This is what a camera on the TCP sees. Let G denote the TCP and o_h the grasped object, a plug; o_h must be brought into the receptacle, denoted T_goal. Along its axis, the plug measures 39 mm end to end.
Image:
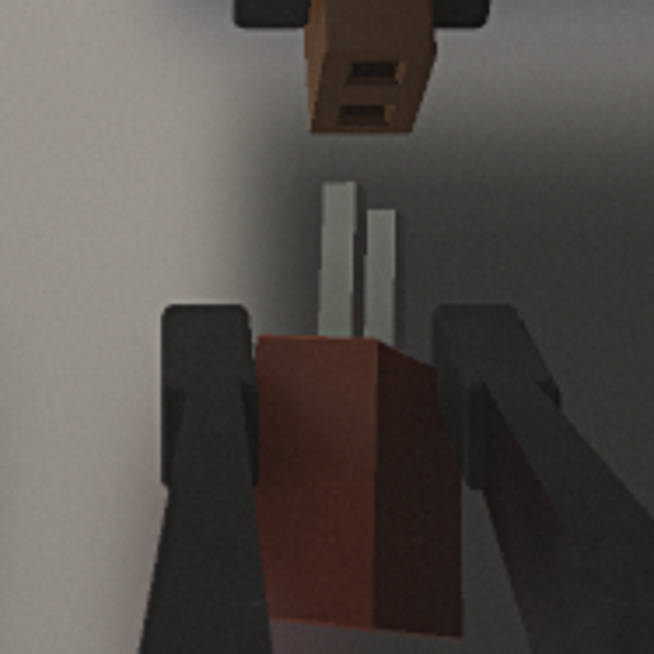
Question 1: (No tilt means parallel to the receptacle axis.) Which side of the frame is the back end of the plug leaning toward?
Left

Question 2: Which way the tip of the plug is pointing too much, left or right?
It points too much to the right.

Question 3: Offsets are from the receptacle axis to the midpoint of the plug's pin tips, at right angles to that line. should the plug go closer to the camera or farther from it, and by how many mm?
farther from the camera, 1.7 mm

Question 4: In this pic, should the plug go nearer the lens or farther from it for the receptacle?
Farther

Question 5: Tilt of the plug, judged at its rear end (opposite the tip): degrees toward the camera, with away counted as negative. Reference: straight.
-6.0°

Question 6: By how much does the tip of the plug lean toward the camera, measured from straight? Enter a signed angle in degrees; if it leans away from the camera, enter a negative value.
6.0°

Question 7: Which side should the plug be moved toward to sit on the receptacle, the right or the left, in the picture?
right

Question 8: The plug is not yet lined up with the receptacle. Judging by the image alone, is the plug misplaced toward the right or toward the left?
Toward the left
